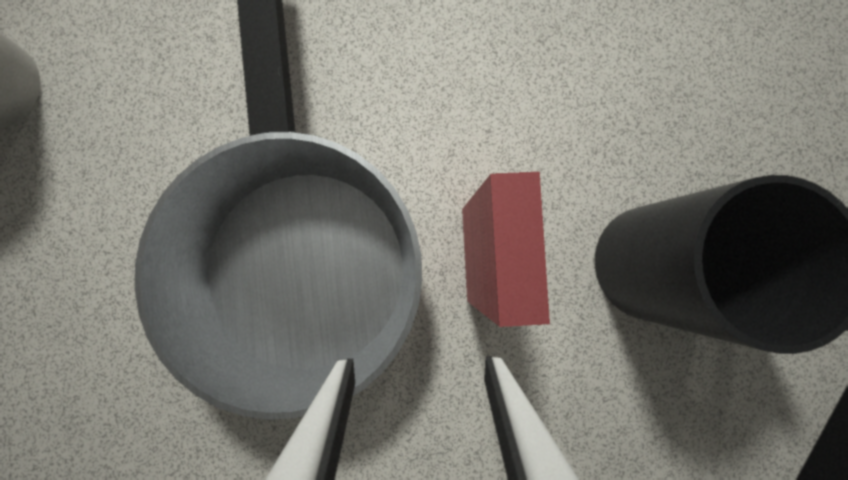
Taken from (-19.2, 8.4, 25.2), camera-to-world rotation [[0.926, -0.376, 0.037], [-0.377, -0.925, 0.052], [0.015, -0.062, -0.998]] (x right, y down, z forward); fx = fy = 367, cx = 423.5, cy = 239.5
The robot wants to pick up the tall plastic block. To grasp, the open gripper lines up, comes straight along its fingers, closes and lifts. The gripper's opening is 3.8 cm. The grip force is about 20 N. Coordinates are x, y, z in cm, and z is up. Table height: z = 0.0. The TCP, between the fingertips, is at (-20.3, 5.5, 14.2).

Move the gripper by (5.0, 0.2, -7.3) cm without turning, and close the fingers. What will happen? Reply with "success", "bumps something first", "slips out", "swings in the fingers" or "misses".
success

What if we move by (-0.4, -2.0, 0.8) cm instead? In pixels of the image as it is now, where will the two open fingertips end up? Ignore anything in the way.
(363, 455) and (504, 452)

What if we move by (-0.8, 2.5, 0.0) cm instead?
(299, 300) and (428, 298)

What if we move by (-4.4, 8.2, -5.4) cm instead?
(216, 199) and (301, 198)

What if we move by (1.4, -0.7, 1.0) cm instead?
(407, 384) and (550, 382)

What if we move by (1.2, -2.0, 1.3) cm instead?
(417, 438) and (565, 435)

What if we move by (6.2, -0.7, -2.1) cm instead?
(536, 302) and (643, 301)
